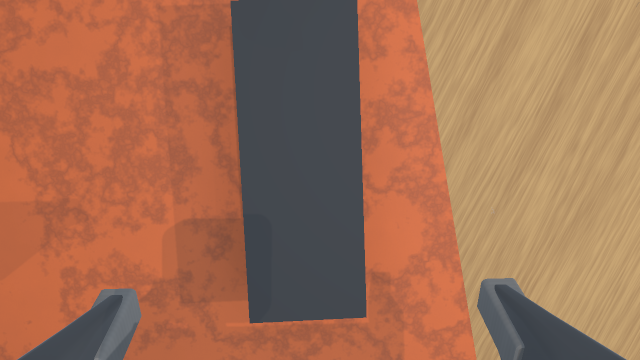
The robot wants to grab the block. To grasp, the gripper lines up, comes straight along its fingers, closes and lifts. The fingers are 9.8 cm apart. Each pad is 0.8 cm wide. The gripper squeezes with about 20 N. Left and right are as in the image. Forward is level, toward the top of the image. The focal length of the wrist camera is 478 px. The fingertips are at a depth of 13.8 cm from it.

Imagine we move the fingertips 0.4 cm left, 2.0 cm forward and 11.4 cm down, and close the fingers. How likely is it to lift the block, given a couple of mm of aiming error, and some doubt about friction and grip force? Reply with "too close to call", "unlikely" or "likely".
too close to call

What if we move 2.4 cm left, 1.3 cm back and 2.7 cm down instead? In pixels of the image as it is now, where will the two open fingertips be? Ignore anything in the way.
(96, 310) and (380, 302)

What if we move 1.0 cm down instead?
(150, 291) and (467, 282)

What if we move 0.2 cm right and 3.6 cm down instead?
(179, 266) and (449, 259)

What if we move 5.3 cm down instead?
(185, 253) and (431, 246)

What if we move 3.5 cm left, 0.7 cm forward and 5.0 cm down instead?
(92, 237) and (345, 231)

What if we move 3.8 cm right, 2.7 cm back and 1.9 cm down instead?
(278, 359) and (568, 350)

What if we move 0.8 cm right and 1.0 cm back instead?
(169, 335) and (505, 325)
